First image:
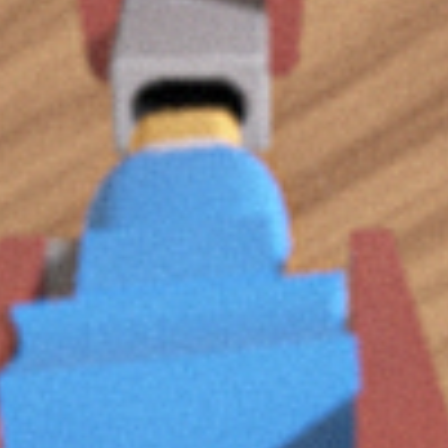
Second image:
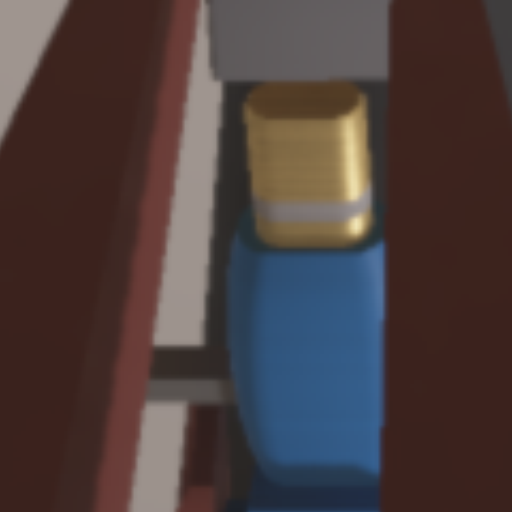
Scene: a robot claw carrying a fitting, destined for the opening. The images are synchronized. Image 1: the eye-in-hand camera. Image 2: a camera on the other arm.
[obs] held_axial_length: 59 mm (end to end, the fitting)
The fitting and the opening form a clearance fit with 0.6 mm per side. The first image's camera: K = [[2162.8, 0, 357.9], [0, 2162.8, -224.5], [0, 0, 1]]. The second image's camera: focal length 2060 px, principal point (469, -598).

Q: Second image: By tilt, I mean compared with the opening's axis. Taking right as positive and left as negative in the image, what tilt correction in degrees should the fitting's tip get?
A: 2°

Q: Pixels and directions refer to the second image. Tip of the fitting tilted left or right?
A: Left

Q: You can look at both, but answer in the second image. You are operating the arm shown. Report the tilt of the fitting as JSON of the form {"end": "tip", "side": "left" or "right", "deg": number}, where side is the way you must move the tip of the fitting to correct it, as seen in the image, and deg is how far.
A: {"end": "tip", "side": "right", "deg": 2}

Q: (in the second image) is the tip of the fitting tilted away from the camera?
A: yes
